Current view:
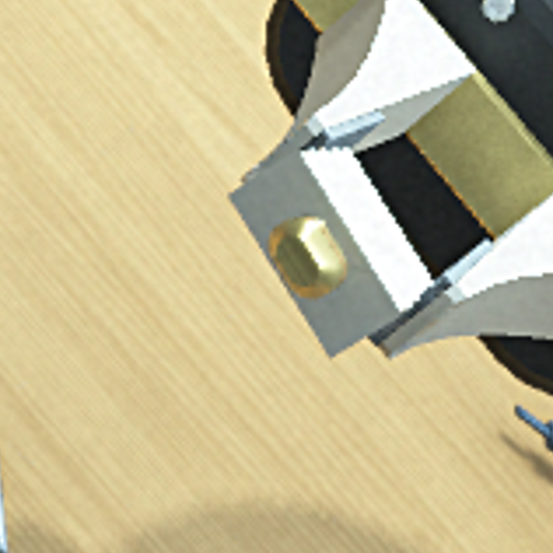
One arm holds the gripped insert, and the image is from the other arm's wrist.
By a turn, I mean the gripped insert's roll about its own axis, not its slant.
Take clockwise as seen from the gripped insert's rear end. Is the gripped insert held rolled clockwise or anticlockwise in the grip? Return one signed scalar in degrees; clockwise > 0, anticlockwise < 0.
-7

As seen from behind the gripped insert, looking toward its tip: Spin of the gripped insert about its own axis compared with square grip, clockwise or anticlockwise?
anticlockwise
